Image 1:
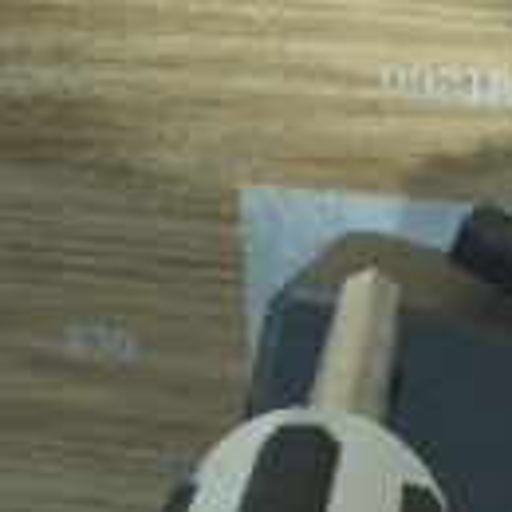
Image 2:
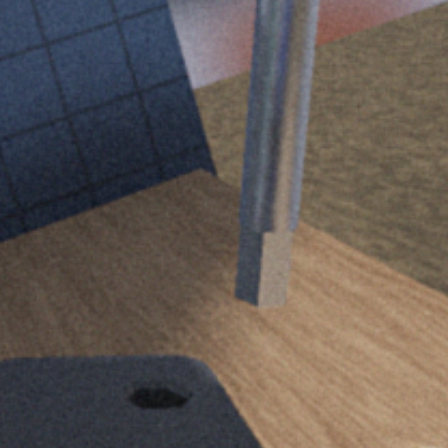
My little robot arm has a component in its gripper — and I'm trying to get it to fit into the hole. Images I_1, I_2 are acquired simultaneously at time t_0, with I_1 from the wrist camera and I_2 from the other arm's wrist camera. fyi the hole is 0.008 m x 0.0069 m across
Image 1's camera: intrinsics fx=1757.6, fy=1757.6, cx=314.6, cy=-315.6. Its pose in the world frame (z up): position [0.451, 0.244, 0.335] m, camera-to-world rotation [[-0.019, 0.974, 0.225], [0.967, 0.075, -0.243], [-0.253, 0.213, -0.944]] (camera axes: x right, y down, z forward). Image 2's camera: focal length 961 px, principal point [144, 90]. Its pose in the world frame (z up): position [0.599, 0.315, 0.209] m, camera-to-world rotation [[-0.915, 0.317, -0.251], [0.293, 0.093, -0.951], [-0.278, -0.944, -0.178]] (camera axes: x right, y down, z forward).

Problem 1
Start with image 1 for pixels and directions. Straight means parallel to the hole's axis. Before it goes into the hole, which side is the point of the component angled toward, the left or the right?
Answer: It's angled toward the left.
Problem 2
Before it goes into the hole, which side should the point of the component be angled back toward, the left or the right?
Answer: It should be angled back toward the right.
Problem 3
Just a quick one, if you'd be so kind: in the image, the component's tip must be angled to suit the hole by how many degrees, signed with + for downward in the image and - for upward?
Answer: +3°
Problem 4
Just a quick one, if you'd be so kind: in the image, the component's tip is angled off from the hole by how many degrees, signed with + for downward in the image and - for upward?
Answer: -3°
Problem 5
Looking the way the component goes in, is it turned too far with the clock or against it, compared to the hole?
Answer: Against it
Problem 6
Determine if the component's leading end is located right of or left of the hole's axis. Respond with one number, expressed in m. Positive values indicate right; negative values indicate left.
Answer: +0.0030
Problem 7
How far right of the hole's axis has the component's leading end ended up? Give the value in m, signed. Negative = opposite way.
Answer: +0.0030
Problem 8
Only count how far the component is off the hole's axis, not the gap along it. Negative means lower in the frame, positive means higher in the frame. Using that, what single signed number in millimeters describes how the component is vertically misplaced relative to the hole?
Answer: +12.2 mm
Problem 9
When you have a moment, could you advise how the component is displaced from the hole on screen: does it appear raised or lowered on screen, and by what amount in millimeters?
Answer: Raised, 12.2 mm
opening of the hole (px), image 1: [367, 381]
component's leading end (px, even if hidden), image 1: [371, 298]
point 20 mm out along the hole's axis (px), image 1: [331, 429]
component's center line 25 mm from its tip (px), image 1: [356, 365]
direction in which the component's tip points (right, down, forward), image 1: [0.09, 0.08, 0.99]
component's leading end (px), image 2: [261, 297]
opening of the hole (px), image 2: [156, 394]
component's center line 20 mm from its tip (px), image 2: [274, 143]
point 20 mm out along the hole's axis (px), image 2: [165, 235]
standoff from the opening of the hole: 0.0122 m
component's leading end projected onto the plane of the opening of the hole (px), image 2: [255, 392]
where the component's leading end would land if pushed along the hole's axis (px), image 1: [391, 276]
